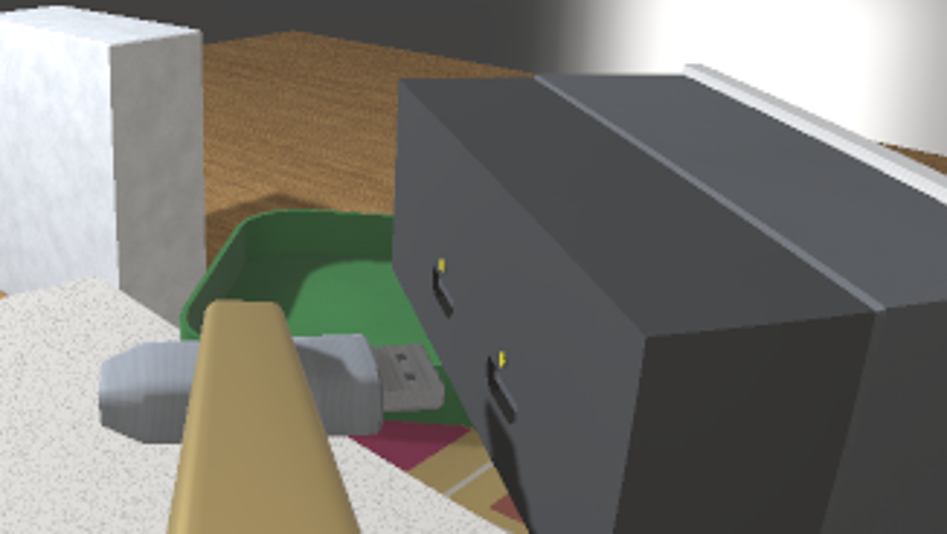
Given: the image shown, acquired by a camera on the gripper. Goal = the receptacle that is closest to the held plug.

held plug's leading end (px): [433, 378]
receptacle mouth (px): [500, 392]
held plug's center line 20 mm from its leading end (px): [295, 386]
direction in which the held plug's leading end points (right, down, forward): [0.99, -0.02, 0.12]
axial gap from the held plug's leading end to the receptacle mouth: 8.4 mm
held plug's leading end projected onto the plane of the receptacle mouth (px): [489, 374]

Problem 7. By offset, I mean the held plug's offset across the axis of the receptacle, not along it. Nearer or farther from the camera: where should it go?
nearer

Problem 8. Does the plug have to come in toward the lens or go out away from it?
in

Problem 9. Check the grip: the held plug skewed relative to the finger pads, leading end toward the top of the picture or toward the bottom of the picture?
up

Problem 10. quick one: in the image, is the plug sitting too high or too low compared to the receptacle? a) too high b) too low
a

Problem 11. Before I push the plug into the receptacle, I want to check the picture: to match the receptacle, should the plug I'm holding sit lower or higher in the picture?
lower
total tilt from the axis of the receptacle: 0°
